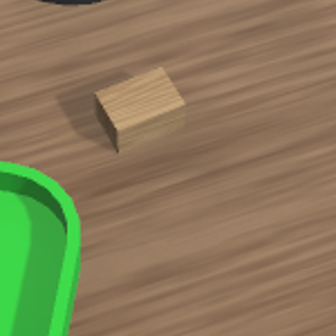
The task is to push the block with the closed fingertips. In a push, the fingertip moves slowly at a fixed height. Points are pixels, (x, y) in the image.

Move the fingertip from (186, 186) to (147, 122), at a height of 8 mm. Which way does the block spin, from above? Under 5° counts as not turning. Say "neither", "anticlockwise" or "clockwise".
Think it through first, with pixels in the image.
In the image, it goes mostly up.
The center of mass is at (140, 110).
The push's line passes through the center of mass.
Pushing up, through the center of mass, slides it with almost no turn.
Answer: neither
